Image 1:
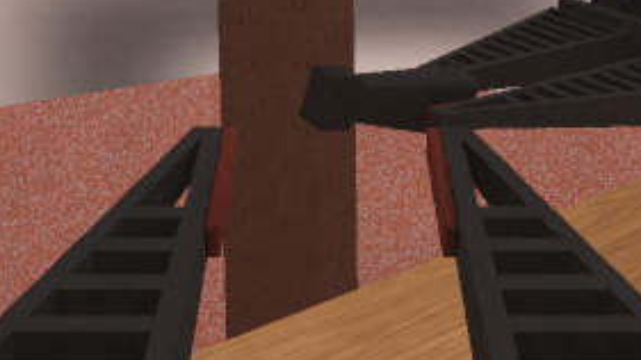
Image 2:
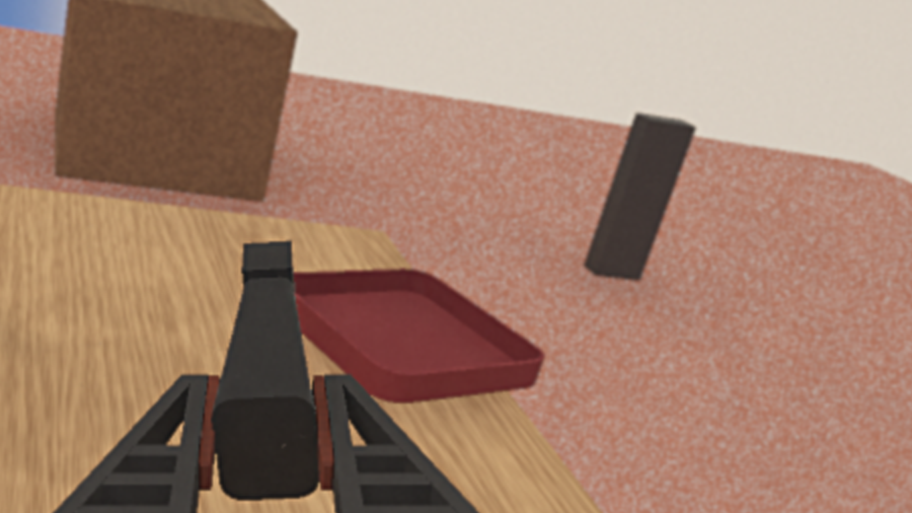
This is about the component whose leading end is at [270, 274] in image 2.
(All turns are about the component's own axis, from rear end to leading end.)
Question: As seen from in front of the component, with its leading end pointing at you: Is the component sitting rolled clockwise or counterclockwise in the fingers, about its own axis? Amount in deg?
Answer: 4° clockwise

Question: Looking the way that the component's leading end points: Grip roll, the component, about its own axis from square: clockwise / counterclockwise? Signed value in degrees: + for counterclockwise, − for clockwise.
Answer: 4

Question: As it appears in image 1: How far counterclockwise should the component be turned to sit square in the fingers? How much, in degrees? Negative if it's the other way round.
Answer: 4
